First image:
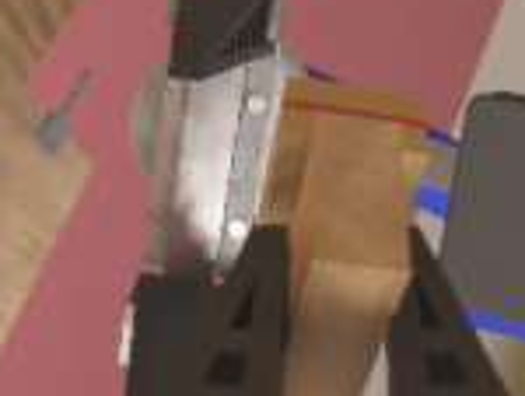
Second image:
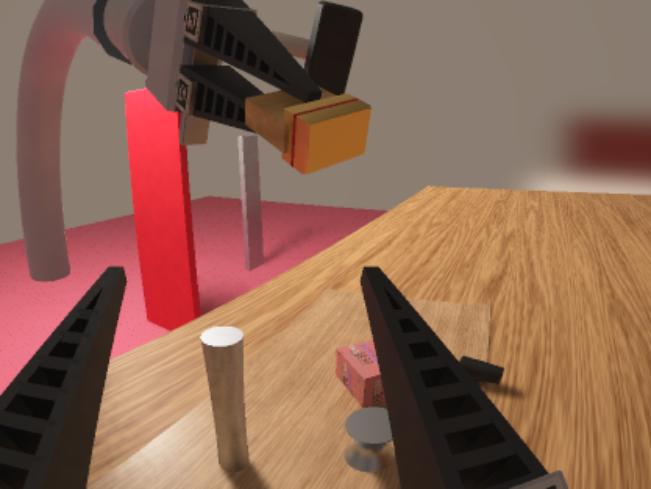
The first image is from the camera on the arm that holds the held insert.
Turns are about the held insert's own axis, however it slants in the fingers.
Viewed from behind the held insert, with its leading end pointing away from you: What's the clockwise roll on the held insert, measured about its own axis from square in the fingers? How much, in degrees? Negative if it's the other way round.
11

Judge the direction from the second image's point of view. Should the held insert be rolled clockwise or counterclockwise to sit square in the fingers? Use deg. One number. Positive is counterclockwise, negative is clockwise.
-11

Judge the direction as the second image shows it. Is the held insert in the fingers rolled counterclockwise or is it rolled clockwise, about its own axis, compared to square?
Counterclockwise

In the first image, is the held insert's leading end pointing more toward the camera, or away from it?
Away
